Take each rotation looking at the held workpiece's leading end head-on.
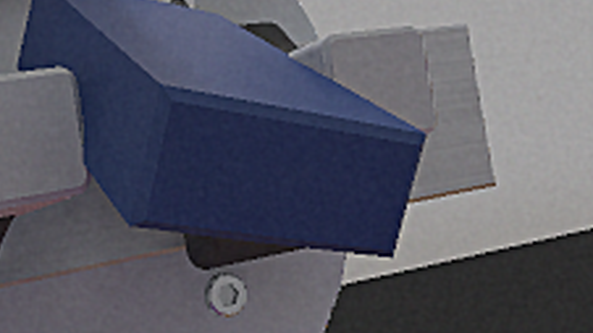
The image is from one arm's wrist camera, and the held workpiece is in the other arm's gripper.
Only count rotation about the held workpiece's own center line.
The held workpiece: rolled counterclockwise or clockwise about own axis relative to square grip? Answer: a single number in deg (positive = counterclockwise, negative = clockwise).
-16
